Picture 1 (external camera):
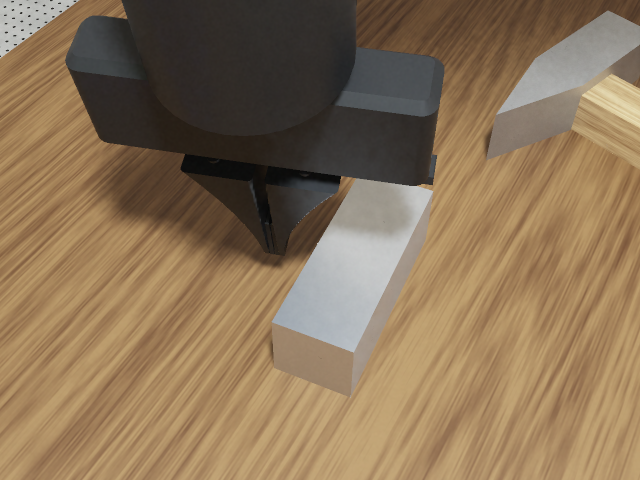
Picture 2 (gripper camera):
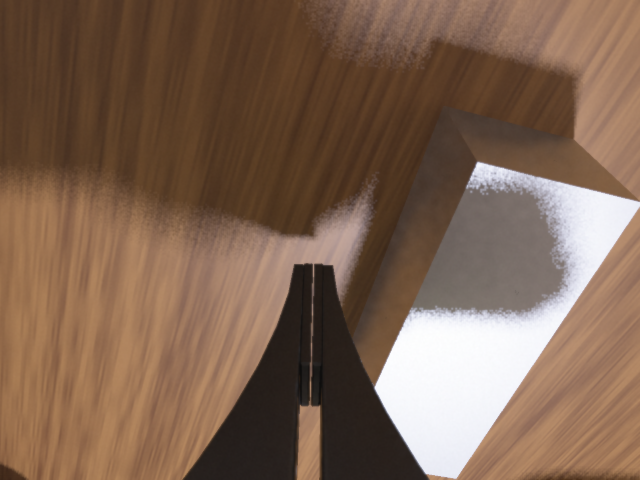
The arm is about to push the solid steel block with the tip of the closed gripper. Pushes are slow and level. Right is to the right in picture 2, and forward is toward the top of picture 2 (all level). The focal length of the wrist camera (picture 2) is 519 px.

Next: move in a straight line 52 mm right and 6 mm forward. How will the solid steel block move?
It slides, and turns clockwise by about 25° (seen from above).
